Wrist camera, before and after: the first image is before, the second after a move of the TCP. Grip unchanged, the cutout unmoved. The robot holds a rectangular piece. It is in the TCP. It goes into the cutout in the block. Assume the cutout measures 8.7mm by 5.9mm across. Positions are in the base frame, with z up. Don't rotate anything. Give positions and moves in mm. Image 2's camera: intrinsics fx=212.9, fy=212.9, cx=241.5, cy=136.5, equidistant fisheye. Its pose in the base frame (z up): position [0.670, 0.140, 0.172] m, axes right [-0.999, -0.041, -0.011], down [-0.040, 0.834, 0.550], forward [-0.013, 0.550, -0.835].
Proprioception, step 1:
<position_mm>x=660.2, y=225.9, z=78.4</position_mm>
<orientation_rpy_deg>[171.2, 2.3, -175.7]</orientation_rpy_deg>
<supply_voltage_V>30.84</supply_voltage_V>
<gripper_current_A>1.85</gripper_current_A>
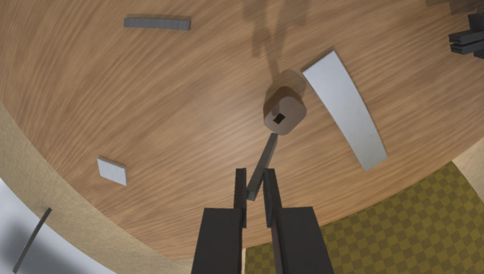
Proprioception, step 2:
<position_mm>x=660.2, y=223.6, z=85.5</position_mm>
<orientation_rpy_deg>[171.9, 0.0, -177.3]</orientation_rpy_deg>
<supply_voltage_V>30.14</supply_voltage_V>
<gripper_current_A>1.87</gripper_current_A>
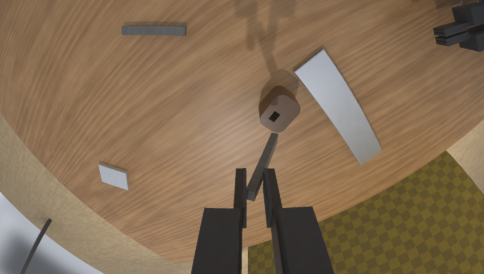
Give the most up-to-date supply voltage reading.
30.14 V
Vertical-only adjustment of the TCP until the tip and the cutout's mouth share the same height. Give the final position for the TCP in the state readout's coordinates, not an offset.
x=660.2, y=223.6, z=60.5
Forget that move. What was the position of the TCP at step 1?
x=660.2, y=225.9, z=78.4
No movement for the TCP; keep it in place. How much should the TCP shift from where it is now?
x=0.0, y=0.0, z=0.0
